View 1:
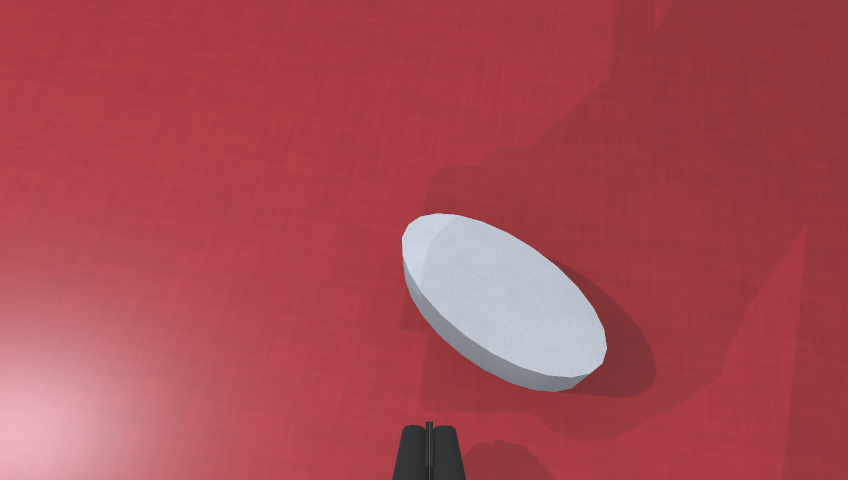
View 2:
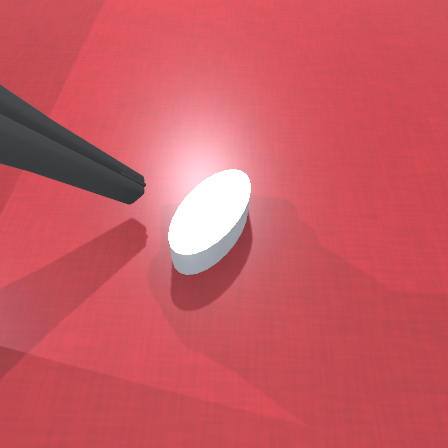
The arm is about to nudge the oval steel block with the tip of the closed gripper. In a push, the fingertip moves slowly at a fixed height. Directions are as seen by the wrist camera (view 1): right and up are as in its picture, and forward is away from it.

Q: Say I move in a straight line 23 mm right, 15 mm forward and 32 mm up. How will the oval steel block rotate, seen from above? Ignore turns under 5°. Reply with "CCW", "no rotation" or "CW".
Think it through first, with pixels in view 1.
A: The push goes from (429, 444) to (502, 324).
In view 1, it goes mostly up.
The center of mass is at (496, 302). Projected to the push's height, it's at (498, 295).
The push's line passes right of the center of mass.
Pushing up, right of the center of mass, turns it counterclockwise.
Answer: CCW

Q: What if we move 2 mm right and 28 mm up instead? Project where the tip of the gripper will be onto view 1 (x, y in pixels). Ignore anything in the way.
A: (435, 345)
